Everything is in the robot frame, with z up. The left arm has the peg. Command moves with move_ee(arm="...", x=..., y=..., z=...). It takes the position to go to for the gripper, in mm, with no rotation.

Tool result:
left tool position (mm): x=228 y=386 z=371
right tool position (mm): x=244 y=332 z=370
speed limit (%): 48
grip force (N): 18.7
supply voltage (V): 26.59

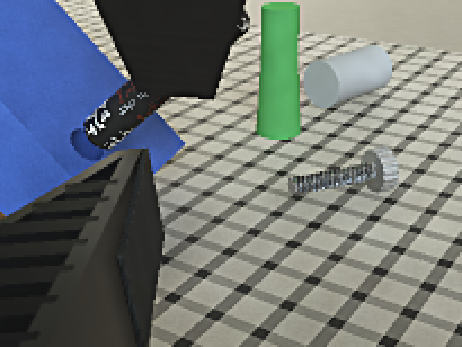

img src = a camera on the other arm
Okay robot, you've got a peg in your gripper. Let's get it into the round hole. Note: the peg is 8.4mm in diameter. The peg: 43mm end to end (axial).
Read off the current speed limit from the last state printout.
48%
